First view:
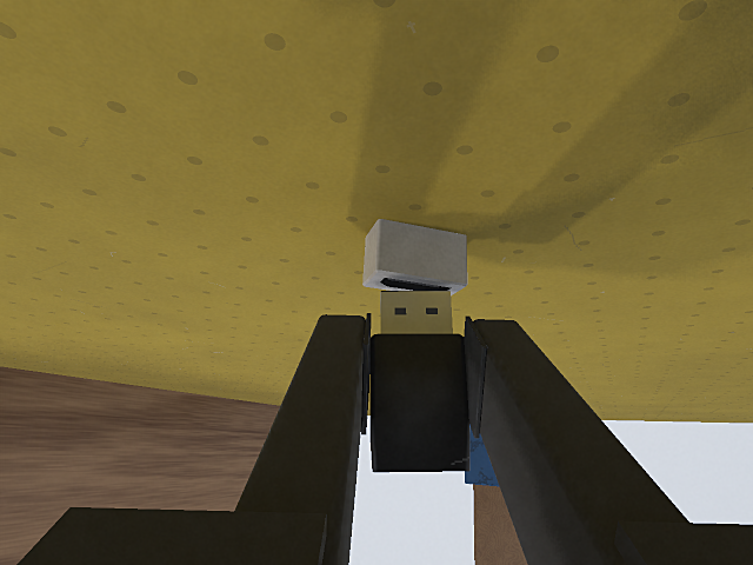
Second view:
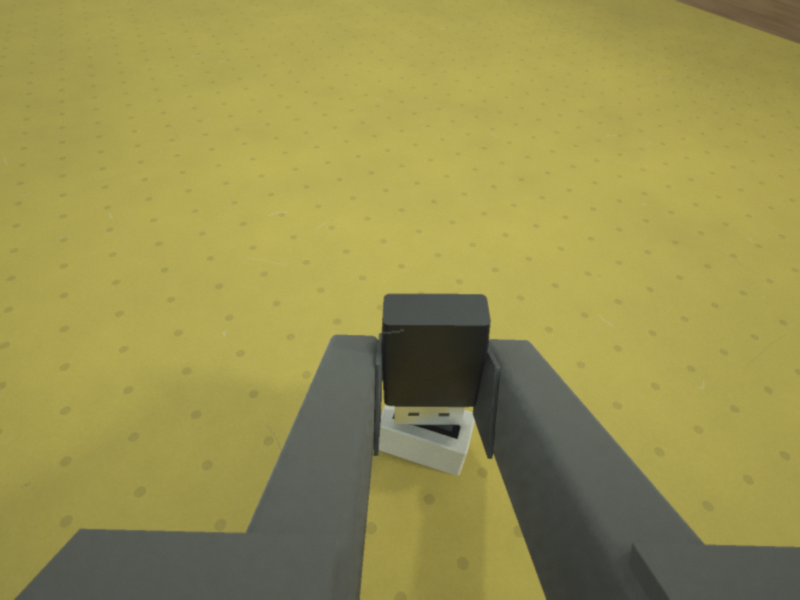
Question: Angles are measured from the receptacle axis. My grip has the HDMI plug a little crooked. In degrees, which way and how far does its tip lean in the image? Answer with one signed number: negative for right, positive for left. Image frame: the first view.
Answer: 3°
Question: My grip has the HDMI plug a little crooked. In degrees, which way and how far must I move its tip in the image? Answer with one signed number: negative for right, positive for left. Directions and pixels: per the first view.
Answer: -3°
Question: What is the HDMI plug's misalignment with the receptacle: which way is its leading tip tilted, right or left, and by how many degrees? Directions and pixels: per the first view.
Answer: Left, 3 degrees
